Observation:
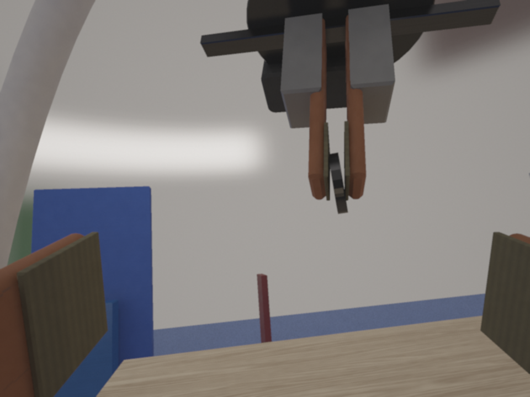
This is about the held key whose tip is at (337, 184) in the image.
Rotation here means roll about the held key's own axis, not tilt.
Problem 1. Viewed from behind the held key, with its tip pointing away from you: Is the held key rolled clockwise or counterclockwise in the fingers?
Clockwise
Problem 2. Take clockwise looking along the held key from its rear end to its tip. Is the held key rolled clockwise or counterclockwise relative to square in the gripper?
Clockwise
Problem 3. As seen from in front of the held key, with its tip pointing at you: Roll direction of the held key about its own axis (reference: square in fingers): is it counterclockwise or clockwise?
Counterclockwise
